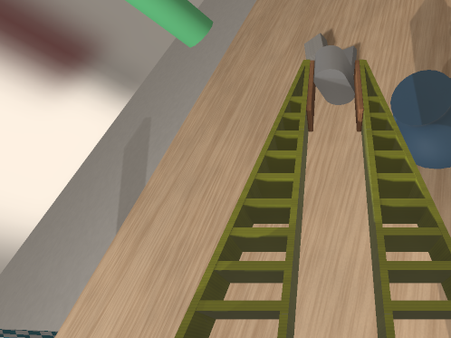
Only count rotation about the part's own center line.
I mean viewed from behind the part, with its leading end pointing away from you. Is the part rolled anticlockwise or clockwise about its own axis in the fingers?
anticlockwise

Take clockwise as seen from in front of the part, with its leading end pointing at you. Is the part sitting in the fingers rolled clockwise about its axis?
yes

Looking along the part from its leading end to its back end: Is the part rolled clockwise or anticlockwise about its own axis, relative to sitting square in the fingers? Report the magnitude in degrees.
clockwise, 23.5°
